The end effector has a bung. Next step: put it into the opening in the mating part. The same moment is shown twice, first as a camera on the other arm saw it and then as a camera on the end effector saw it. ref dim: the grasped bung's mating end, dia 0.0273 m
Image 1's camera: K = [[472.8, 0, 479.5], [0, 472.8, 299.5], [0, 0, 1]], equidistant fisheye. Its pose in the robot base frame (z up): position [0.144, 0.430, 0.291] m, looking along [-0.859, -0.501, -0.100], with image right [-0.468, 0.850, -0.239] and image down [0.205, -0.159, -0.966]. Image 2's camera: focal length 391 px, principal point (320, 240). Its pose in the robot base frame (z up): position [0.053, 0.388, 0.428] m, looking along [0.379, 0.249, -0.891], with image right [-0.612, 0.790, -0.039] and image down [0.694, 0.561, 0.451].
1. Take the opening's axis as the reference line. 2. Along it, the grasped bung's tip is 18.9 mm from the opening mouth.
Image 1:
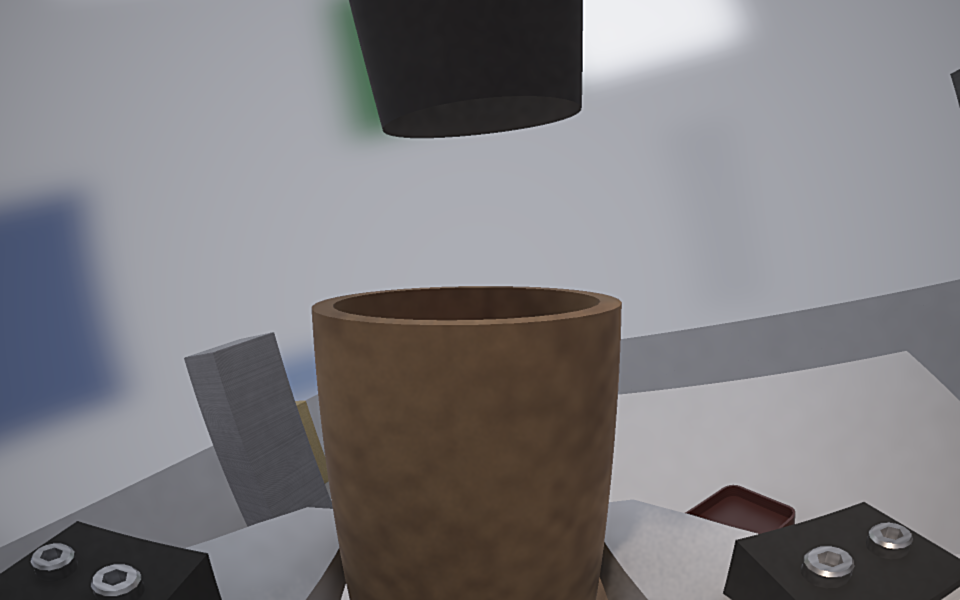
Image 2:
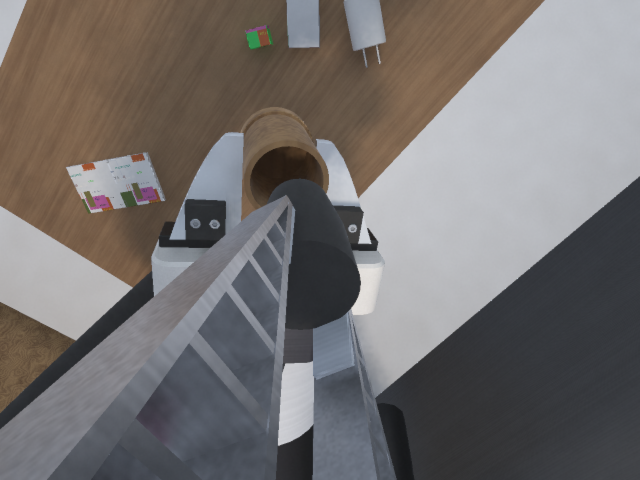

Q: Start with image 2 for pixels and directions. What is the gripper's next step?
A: Tilt the bung's tail end 7 degrees to the right and 2 degrees toward the viewer, pivoting on its tip. Move the bung 1.3 mm to the left and 1.9 mm toward the viewer. Then slide it straight in.
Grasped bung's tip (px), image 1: (482, 120)
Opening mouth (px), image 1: (466, 299)
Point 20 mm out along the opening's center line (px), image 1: (464, 113)
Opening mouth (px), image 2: (287, 182)
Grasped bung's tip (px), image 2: (298, 206)
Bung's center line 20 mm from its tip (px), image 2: (300, 238)
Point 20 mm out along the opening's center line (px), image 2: (294, 204)
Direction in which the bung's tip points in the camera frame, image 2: [-0.07, -0.55, 0.83]
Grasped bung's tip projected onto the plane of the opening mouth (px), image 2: (292, 186)
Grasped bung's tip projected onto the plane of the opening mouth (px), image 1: (484, 300)
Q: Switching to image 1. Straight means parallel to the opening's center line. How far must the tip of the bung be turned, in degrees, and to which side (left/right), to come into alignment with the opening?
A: 6 degrees, left
